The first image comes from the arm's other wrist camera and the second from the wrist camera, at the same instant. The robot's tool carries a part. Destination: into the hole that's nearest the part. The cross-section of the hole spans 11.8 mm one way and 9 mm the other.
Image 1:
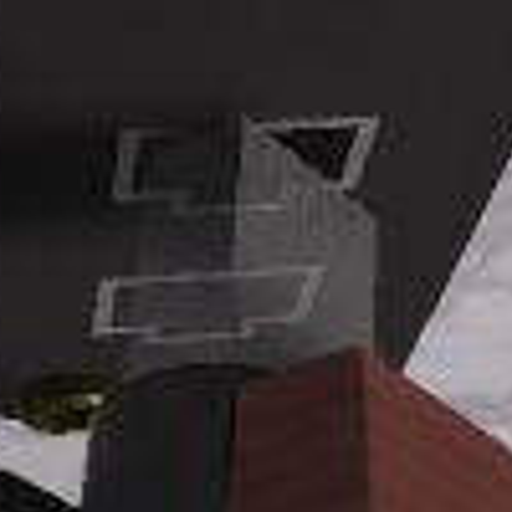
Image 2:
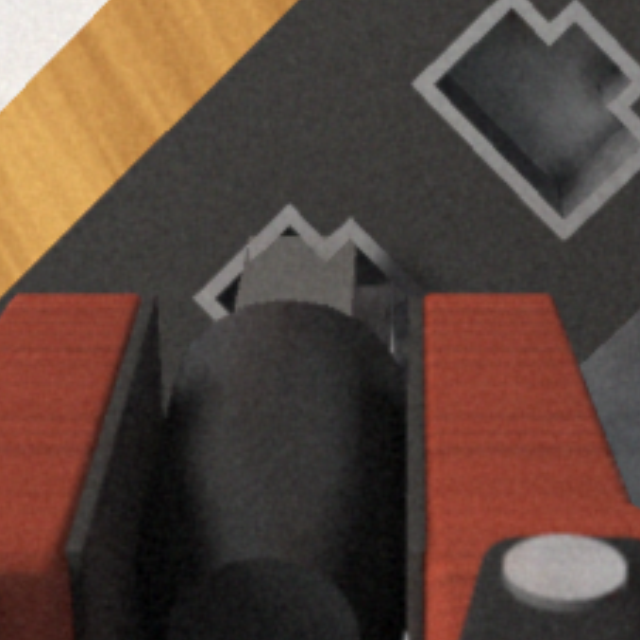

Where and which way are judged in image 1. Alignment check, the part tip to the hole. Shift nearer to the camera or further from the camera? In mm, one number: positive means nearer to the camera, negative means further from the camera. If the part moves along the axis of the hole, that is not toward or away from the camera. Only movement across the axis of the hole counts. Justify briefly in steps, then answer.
Image 1: tip at [264, 184], hole at [243, 159]
Image 2: tip at [304, 320], hole at [316, 327]
Let g be the gap along the axis, d the offset away from image 1's camera, and s the offset to the right in image 1
s ≈ 1.0 mm
In image 1 it looks 1.5 mm out along the axis: 0.9 g + 0.44 d = 1.5
In image 2 it looks -0.1 mm out along the axis: 0.22 g - 0.96 d - 0.19 s = -0.1
Solving: g = 1.5 mm, d = 0.3 mm
Final answer: +0.3
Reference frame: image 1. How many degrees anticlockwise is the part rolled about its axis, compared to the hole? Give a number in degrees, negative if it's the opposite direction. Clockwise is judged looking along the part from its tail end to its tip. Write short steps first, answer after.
Across its tip, its midline runs from [201, 208] to [329, 158]
Matched to the hole, that would run from [254, 227] to [274, 138]
So it's rolled about 45° clockwise
Final answer: -45
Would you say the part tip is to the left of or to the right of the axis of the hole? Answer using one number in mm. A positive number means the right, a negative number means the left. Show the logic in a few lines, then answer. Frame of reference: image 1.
Tip at [264, 184], hole at [243, 159]
Gap along the axis ≈ 1.5 mm
Pushed straight in, it lands at [261, 159]
Its miss has a component of 17.6 px to the right
Scale that way ≈ 18.47 px/mm
Offset = 17.6 / 18.47 = 1.0 mm
Final answer: +1.0
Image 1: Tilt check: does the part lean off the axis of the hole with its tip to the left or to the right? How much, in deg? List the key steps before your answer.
Tip at [264, 184]
10 mm back along its center line: [253, 347]
If it were straight, that would be at [287, 357]
The difference has a component of 32.0 px to the left
At about 19.5 px/mm, that's 32.0 / 19.5 = 1.6 mm
Its tail end leans asin(1.6 / 10) = 9° that way, so its tip points to the right
Final answer: Right, 9°
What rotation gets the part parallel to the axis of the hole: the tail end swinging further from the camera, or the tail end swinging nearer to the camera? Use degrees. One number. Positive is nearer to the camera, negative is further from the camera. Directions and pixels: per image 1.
-9
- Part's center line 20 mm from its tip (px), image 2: [286, 474]
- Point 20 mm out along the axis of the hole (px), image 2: [282, 403]
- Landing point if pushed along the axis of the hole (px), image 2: [307, 316]
